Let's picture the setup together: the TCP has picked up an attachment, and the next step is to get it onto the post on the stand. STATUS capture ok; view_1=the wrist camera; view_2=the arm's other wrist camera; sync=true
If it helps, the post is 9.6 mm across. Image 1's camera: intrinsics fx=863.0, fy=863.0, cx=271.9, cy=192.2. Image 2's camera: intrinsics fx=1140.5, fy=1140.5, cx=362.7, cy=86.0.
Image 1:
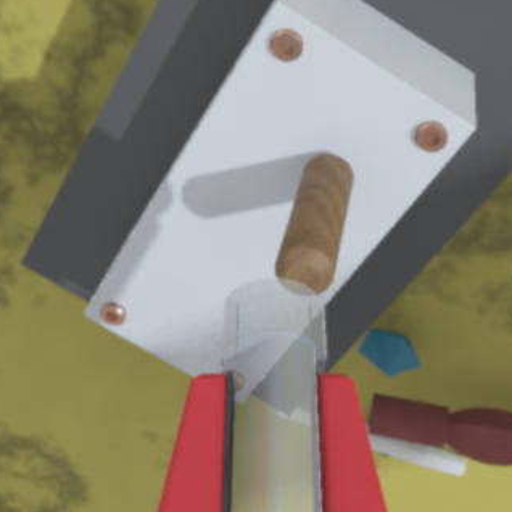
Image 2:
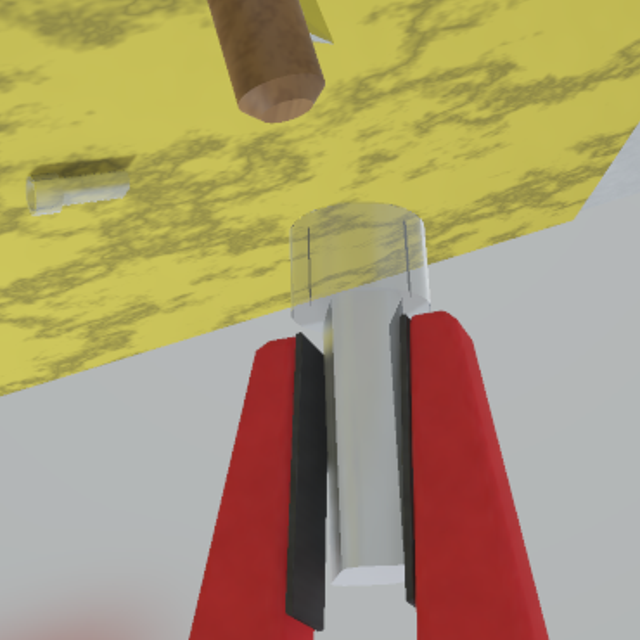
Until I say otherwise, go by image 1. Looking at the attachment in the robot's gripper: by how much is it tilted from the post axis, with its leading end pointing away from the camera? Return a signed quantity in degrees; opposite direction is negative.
-11
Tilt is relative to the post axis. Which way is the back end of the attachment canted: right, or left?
It's canted right.
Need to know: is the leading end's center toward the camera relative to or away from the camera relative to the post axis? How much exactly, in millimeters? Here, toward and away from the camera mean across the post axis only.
Toward, 4.0 mm
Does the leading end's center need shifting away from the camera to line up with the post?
Yes
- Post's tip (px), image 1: (302, 278)
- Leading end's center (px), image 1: (274, 308)
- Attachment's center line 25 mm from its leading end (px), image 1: (274, 476)
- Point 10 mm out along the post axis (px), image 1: (291, 320)
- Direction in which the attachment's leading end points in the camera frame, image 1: [0.00, -0.70, 0.71]
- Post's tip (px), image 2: (287, 111)
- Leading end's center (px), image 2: (356, 228)
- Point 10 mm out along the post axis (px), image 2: (314, 198)
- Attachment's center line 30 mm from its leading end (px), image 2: (372, 534)
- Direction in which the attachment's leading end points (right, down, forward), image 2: [-0.05, -0.86, 0.50]
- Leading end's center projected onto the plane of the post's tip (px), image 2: (320, 113)
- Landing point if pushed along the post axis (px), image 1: (289, 253)
